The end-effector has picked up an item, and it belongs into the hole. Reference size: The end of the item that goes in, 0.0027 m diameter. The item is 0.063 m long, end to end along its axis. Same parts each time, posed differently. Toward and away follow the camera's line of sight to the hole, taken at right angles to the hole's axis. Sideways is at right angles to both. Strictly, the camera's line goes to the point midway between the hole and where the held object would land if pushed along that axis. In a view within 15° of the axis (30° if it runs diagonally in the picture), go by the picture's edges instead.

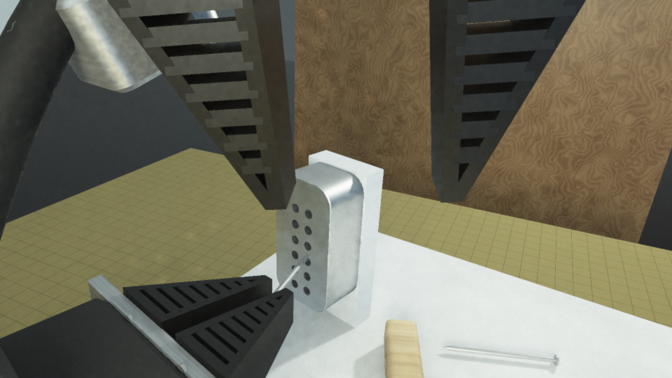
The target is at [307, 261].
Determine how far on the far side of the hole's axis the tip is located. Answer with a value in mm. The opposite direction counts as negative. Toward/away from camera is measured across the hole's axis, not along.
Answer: -9

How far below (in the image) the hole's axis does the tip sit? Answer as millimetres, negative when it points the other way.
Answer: -3

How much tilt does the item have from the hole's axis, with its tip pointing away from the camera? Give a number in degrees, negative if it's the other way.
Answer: 21.7

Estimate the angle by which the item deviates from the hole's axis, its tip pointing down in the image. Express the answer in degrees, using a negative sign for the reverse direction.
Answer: -12.3

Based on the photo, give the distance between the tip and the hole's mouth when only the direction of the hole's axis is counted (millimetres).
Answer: 5

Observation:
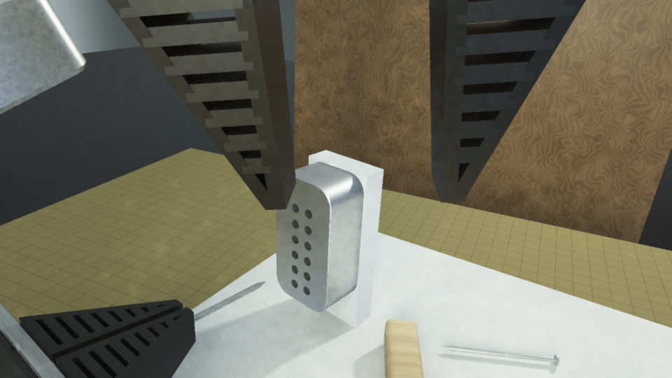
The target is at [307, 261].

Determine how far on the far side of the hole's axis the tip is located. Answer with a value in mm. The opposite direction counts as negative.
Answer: -1

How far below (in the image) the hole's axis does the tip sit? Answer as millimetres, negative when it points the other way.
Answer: -1

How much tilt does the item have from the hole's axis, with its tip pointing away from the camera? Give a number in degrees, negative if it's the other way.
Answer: 0.5

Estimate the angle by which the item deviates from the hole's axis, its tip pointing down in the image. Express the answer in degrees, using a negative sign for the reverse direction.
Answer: 0.7

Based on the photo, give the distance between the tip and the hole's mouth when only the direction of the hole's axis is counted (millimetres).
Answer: 30

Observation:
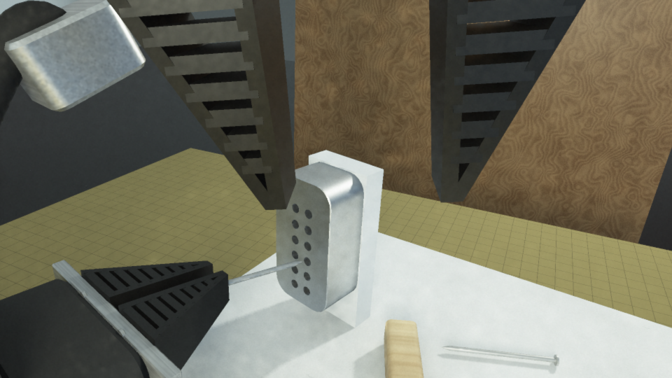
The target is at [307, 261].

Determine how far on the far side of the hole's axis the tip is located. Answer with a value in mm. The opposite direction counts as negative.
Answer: 0

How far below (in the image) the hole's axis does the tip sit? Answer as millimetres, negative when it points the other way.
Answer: -1

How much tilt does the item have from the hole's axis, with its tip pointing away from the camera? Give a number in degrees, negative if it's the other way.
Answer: -18.0

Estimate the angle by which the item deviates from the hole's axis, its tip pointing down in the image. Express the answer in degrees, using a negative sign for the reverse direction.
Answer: 11.5

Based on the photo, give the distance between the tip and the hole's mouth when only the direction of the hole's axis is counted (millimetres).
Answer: 3

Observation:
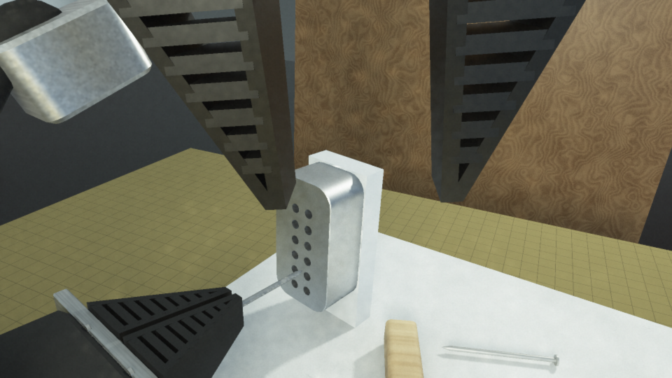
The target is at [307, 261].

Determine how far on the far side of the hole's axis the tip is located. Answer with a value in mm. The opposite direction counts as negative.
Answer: -3

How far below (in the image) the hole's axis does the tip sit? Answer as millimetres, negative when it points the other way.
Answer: 3

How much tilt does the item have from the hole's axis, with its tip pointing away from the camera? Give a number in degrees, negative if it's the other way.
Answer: 0.2

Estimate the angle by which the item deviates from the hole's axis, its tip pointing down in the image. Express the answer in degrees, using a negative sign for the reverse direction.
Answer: -0.1

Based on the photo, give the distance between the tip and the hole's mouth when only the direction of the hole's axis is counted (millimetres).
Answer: 8

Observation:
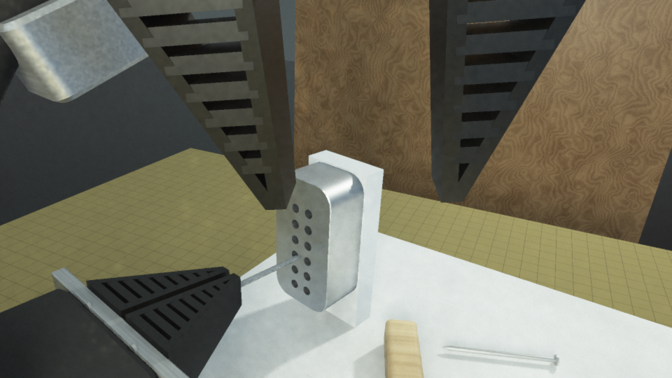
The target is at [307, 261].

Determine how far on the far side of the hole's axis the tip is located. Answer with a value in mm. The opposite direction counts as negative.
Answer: -4

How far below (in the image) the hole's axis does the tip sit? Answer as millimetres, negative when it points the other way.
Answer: -4

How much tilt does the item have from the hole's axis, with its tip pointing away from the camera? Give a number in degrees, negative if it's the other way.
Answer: -0.9

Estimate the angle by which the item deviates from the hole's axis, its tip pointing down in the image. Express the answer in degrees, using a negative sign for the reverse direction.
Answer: 1.9

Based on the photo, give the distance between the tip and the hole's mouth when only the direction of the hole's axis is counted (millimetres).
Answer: 4

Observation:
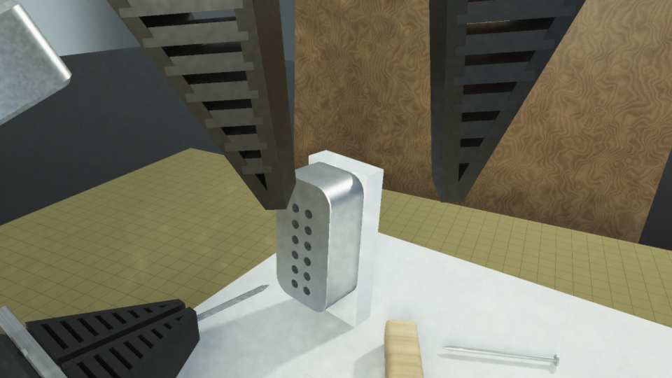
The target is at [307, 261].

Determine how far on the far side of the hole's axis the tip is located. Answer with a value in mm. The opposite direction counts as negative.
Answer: 1

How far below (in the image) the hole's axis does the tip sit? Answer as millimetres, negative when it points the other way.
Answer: 1

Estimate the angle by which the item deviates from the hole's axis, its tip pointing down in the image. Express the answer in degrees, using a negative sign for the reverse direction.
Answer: 3.2

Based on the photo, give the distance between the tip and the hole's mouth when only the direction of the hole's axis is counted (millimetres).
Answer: 27

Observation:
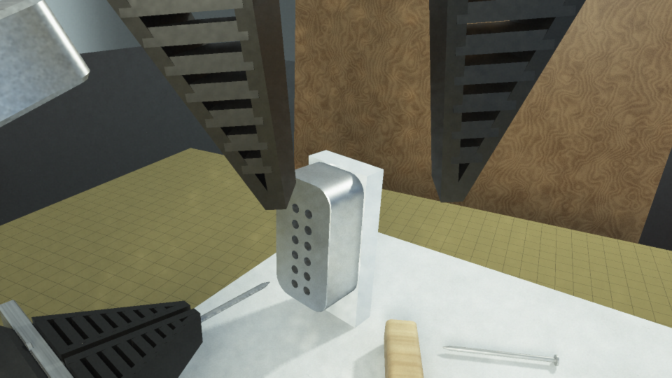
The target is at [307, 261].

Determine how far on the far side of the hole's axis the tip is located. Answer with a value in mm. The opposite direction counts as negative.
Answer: 0

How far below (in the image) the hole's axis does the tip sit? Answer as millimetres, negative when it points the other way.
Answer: 0

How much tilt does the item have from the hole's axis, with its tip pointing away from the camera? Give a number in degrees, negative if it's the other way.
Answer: 0.0

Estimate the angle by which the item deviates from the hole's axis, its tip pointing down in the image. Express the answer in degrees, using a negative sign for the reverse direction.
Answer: 0.0

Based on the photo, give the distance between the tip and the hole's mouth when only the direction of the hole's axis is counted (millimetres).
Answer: 26

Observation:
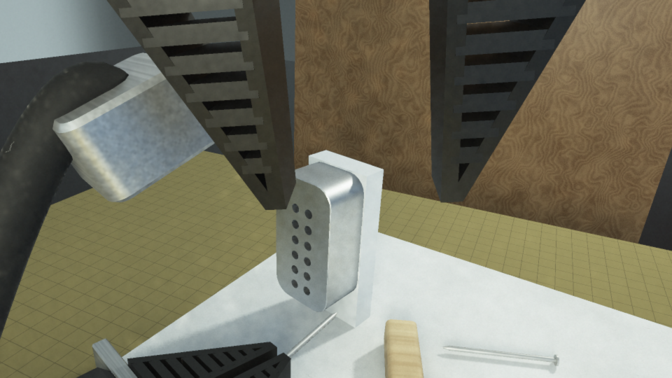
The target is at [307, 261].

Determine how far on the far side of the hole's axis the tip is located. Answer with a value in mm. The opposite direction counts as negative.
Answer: -11

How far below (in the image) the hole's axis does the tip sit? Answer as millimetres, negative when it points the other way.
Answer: 30

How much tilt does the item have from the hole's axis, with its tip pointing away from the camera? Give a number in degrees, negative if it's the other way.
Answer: 3.2

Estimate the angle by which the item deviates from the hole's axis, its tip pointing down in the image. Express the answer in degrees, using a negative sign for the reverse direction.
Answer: -4.9

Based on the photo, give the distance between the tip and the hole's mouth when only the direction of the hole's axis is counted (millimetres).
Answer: 8
